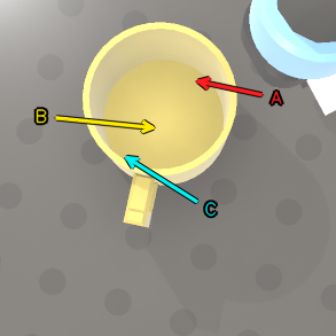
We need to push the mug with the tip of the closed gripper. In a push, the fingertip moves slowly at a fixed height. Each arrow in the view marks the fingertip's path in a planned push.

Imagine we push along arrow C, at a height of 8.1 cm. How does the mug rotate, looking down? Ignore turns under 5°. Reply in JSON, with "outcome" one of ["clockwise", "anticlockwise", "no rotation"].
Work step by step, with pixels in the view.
The push goes from [196, 201] to [127, 157].
In the view, it goes mostly left.
The center of mass is at [160, 121]. Projected to the push's height, it's at [158, 111].
The push's line passes below the center of mass.
Pushing left, below the center of mass, turns it clockwise.
Answer: {"outcome": "clockwise"}
